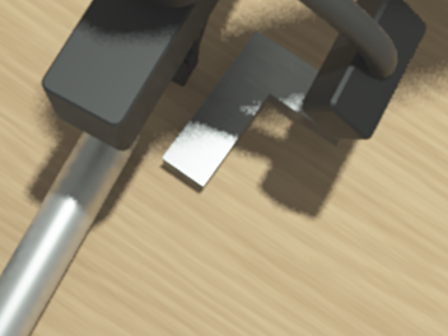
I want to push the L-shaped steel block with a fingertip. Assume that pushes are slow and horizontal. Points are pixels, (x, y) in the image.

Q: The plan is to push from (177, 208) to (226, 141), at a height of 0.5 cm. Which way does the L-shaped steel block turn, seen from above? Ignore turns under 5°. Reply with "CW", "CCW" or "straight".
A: straight
